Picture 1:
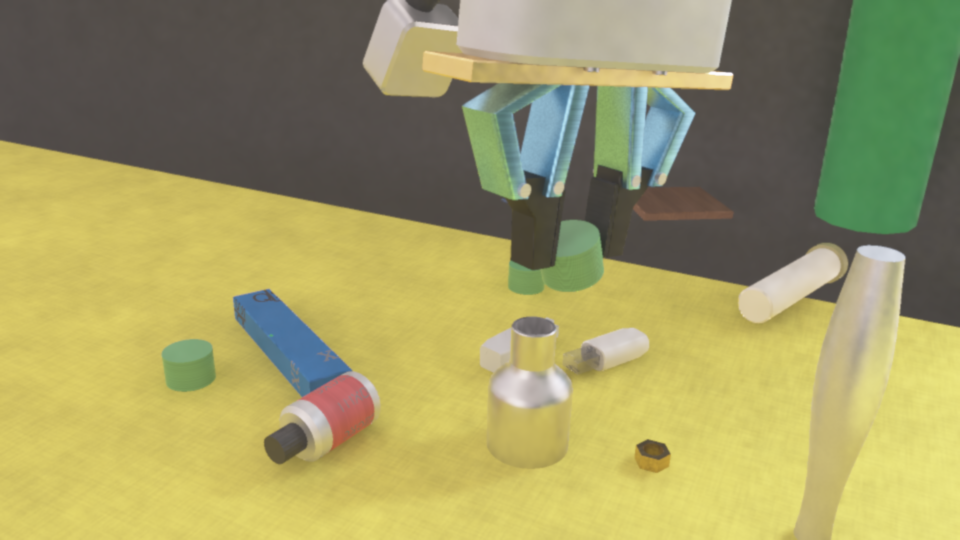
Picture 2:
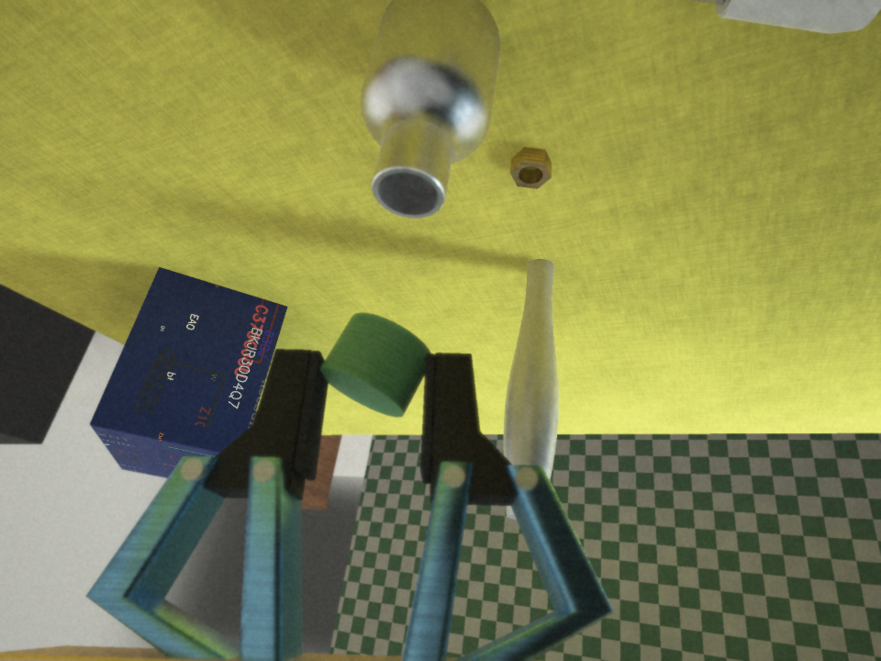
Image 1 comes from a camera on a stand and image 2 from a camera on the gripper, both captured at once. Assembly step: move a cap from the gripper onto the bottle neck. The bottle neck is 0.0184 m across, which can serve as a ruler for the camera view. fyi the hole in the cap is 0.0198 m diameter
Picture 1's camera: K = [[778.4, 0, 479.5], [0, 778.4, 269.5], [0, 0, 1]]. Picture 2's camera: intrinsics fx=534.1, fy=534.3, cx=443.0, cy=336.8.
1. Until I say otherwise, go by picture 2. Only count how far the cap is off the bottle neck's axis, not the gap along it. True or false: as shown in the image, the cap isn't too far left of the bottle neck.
True
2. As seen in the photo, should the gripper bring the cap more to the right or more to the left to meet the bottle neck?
It should bring it more to the left.
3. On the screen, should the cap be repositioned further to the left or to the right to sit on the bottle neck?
It should be repositioned further to the left.
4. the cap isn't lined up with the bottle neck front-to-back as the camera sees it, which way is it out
back, away from the camera
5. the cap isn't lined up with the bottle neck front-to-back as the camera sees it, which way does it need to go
forward, toward the camera
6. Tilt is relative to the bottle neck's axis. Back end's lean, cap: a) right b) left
b
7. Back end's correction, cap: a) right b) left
a
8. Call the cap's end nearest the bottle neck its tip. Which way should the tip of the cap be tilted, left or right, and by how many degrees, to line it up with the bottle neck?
Left, 17 degrees
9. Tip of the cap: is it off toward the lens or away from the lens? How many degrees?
Toward the lens, 5°
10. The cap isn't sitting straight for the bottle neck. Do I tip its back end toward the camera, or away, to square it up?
Toward
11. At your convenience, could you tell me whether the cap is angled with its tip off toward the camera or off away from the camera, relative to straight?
Toward
